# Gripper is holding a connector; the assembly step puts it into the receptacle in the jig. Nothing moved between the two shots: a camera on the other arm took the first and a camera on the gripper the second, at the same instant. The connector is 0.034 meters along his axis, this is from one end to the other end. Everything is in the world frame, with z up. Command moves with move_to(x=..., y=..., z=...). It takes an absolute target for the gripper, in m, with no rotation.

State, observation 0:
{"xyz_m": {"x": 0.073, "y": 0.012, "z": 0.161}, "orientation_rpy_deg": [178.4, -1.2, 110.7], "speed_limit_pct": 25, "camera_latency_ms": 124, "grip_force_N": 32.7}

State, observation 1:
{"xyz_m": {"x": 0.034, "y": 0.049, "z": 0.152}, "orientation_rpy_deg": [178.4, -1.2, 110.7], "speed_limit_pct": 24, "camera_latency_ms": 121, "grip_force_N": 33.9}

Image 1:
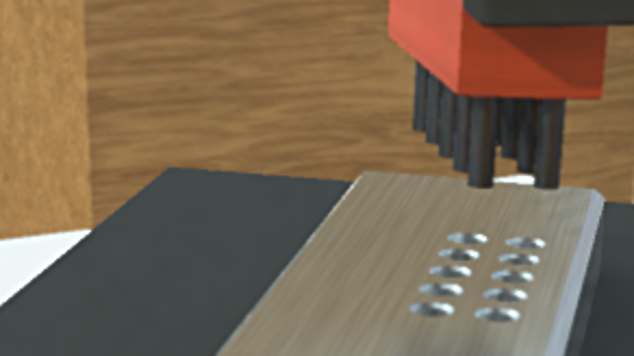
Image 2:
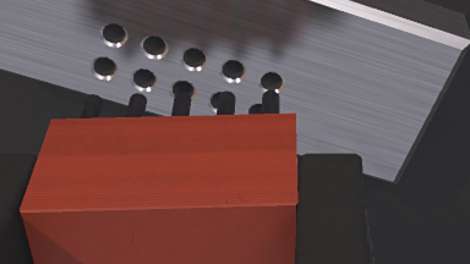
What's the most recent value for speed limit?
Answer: 24%
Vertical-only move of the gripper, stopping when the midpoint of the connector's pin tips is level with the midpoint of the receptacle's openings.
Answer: move_to(x=0.034, y=0.049, z=0.137)
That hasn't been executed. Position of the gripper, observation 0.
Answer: {"x": 0.073, "y": 0.012, "z": 0.161}
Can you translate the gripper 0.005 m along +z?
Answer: move_to(x=0.034, y=0.049, z=0.157)
